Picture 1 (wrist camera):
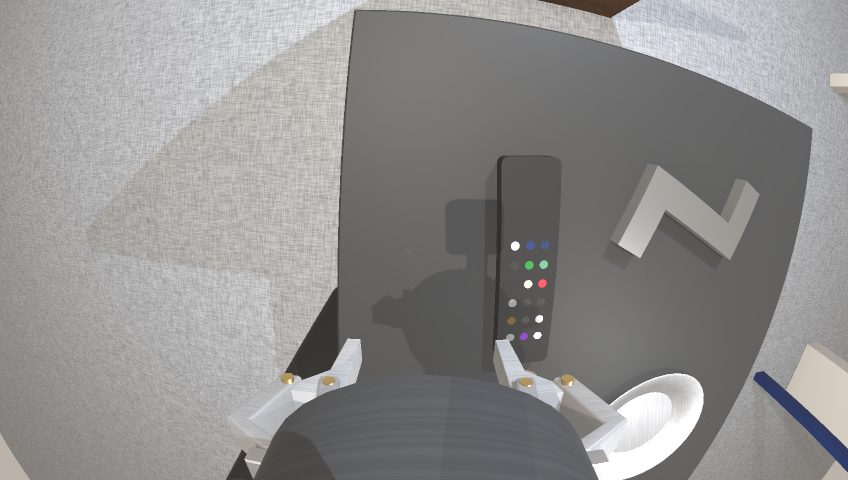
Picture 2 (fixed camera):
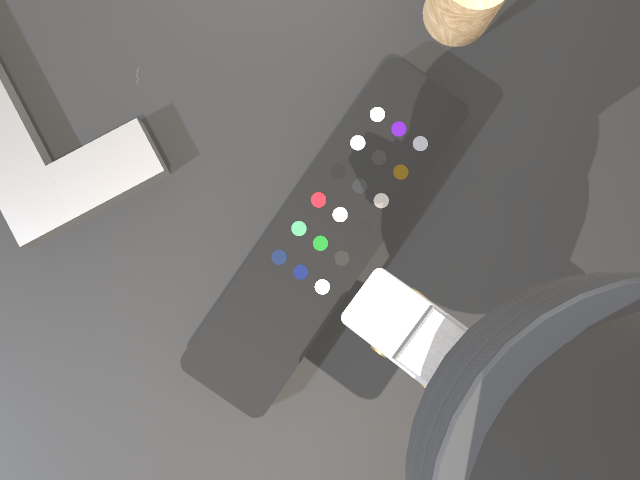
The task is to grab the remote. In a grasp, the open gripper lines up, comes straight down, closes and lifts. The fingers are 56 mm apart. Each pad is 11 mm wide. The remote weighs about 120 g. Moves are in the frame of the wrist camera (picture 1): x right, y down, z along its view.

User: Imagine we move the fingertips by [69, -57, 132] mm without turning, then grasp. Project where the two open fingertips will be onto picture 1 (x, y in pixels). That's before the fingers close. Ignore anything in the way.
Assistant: [479, 226] and [548, 227]

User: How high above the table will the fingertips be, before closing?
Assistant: 9 mm

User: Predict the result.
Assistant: A finger hits the remote on the way in.

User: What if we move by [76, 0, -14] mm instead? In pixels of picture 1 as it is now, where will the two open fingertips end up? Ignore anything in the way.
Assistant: [549, 357] and [663, 346]

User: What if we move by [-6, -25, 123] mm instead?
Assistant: [380, 269] and [456, 270]

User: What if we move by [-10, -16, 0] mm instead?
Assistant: [336, 313] and [471, 315]

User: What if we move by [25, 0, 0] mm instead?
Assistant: [420, 351] and [549, 348]

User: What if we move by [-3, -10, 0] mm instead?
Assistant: [353, 326] and [487, 328]

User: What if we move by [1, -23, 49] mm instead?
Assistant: [376, 283] and [480, 283]

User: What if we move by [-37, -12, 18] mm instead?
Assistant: [291, 311] and [407, 315]

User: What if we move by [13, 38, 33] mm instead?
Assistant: [398, 400] and [503, 399]
